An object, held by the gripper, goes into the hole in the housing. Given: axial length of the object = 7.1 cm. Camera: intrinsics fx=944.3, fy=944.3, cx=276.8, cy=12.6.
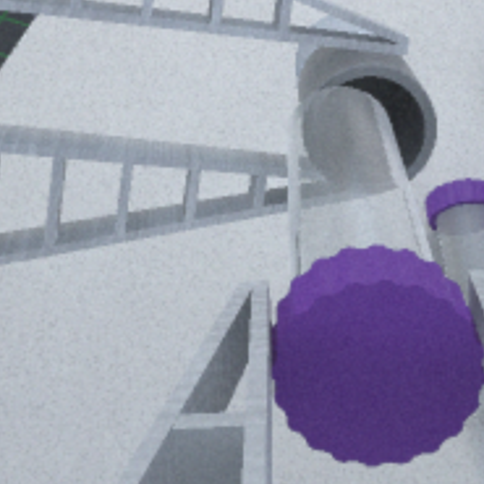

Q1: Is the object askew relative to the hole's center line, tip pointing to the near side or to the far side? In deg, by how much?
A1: Near side, 6 degrees
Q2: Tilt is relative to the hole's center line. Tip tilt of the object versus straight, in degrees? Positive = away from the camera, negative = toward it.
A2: -6°
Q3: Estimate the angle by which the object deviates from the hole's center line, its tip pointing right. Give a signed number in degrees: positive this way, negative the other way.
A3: 2
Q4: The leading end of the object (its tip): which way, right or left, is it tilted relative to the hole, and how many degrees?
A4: Right, 2°
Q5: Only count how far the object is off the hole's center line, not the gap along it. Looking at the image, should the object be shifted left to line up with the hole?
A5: No
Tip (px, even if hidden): (338, 134)
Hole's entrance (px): (369, 130)
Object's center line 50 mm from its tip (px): (362, 277)
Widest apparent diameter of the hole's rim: 111 px
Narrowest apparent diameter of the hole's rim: 107 px
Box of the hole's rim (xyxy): [314, 76, 425, 183]
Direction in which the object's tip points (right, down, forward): [0.00, -0.26, 0.97]
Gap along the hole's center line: 1 mm
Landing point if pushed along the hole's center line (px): (338, 132)
